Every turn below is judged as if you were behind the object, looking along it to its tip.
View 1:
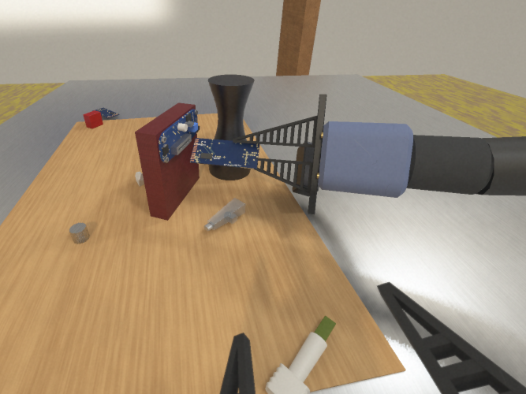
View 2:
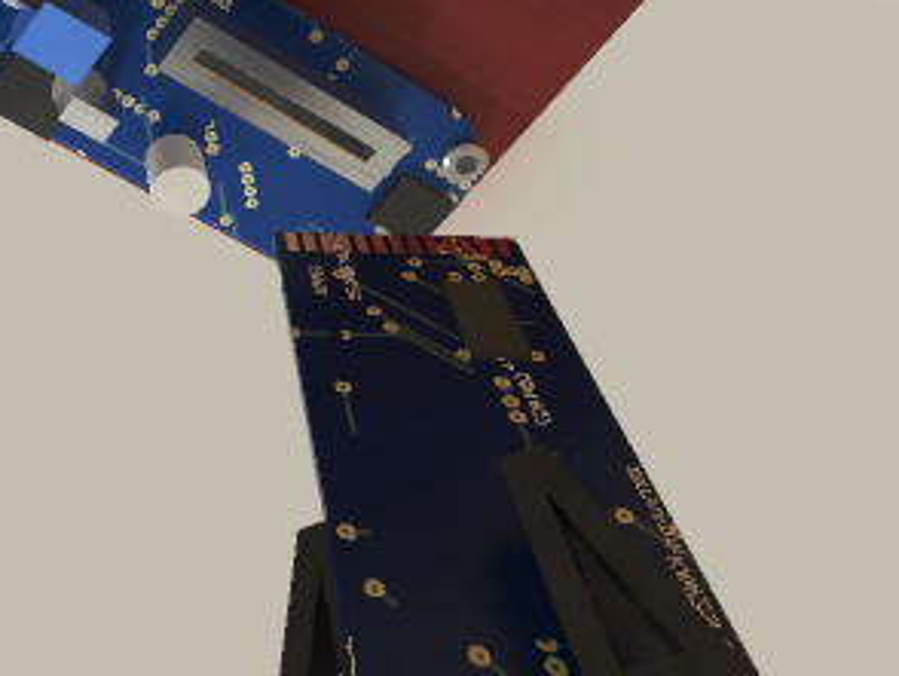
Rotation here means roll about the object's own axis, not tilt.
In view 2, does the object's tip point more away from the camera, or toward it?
Away
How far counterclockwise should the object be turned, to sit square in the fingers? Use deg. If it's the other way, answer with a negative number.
28
